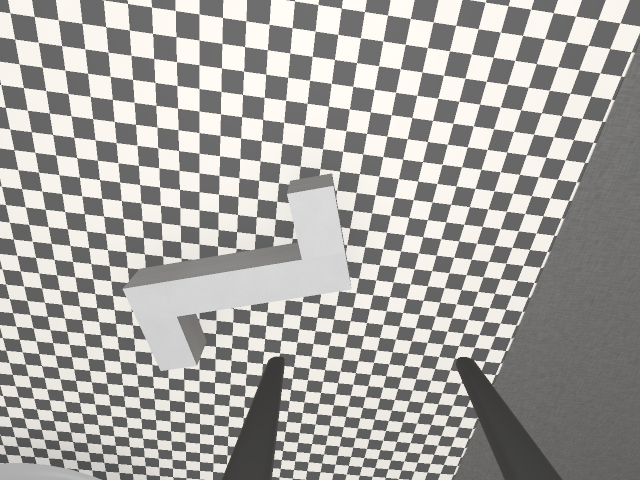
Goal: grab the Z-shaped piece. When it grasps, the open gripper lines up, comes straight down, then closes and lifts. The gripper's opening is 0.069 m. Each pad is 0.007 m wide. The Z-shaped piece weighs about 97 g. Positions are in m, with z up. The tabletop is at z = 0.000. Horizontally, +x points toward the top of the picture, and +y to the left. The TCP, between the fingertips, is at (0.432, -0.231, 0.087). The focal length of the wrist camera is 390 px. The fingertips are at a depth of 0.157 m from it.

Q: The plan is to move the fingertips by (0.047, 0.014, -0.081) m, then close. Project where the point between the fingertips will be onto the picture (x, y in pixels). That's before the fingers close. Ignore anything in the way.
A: (332, 188)

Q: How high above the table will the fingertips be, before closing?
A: 0.006 m

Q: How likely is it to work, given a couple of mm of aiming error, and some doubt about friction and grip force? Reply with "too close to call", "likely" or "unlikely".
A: likely

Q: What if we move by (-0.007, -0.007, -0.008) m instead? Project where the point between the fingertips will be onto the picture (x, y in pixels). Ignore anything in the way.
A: (383, 362)

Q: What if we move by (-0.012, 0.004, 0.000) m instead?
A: (359, 385)

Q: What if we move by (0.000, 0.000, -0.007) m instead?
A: (368, 350)

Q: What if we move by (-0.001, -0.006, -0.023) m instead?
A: (378, 329)

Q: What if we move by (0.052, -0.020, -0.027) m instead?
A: (418, 216)

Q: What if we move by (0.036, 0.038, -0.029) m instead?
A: (278, 251)

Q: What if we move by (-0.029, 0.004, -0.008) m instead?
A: (355, 399)
